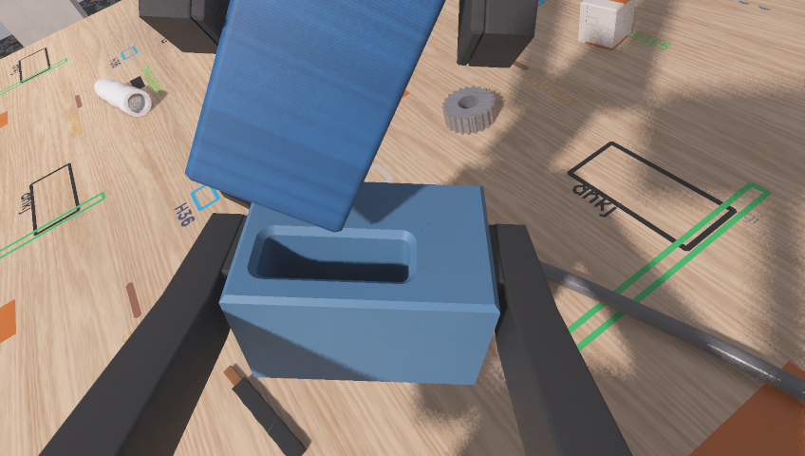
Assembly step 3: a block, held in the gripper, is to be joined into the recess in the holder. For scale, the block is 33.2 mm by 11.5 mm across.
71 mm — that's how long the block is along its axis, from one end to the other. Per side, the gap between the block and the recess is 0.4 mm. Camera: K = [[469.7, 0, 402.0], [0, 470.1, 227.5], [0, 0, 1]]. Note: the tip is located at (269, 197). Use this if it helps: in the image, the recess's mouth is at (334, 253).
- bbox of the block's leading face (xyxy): [187, 161, 339, 233]
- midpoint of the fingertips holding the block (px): (343, 44)
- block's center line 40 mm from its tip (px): (336, 11)
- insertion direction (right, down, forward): [-0.03, 0.66, 0.75]
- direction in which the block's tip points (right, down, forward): [-0.42, 0.81, 0.42]
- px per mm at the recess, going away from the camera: 3.5
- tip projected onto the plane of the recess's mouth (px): (278, 232)
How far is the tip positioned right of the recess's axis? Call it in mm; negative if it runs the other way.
-12
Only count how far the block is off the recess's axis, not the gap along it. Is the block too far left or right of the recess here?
left
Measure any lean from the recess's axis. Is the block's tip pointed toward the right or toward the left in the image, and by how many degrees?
Toward the left, 28°
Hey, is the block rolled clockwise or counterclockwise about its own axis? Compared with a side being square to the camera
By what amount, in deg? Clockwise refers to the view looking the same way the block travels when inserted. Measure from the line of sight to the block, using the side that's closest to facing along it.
clockwise, 2 degrees
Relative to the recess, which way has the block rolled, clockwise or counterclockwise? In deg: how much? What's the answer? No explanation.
clockwise, 1 degree
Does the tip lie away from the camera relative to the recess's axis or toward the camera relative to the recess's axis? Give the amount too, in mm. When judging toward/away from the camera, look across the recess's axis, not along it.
away, 9 mm
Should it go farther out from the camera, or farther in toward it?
Farther in toward the camera, 9 mm.
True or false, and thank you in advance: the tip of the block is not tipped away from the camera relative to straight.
True
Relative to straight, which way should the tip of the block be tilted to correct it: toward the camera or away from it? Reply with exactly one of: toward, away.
away
